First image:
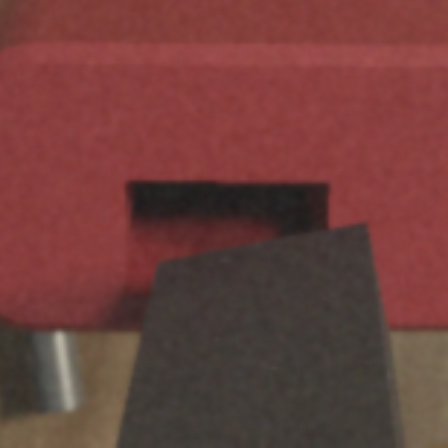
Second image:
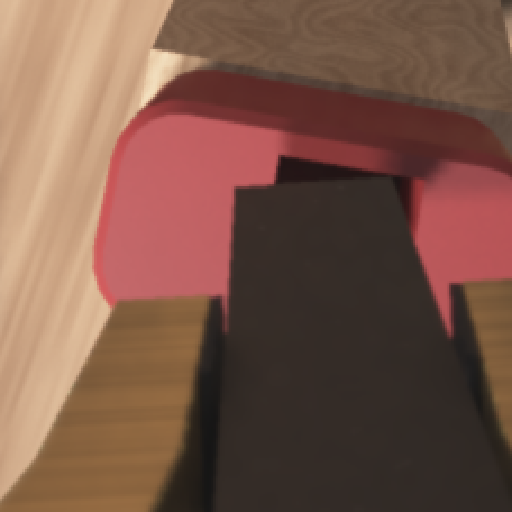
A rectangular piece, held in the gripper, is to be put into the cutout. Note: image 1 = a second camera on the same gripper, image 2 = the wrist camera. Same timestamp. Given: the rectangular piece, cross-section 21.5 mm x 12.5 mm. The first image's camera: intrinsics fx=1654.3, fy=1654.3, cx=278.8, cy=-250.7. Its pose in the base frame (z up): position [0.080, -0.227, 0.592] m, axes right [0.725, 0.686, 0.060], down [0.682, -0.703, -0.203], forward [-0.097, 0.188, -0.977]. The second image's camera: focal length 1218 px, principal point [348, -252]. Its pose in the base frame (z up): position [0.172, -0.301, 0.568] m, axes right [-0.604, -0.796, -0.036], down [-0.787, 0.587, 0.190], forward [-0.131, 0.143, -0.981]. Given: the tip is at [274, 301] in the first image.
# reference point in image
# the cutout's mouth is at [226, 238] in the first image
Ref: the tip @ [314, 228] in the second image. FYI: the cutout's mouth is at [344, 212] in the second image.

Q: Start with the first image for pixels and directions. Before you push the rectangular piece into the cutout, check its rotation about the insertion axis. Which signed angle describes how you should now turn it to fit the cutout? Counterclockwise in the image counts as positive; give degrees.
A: -12.6°
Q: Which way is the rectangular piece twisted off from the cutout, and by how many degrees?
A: Counterclockwise, 12.6°
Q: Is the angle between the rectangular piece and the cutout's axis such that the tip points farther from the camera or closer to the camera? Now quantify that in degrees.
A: 4.7° farther
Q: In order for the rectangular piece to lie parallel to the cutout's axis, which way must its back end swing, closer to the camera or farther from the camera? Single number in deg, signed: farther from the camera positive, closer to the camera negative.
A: +4.7
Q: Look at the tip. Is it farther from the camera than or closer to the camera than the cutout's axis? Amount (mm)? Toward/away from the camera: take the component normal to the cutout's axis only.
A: 0.9 mm farther
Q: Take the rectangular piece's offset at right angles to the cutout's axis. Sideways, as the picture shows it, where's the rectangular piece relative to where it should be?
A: Too far right
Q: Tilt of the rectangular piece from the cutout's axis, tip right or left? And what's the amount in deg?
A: 3.3° right
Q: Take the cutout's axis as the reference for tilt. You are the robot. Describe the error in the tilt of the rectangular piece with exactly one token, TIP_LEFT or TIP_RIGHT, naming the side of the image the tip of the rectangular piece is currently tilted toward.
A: TIP_RIGHT
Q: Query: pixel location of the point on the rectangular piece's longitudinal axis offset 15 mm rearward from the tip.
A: [272, 365]
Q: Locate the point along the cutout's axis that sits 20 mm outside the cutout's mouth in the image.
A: [231, 326]
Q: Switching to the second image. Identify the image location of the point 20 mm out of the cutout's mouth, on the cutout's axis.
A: [347, 248]
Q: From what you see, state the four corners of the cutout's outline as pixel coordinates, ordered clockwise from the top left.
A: [278, 154], [425, 180], [410, 271], [262, 245]
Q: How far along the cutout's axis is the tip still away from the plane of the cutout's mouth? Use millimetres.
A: 13.9 mm
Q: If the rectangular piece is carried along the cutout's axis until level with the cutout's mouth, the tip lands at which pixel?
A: [315, 204]
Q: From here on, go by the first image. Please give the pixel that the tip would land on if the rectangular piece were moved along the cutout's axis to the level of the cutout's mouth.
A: [267, 242]
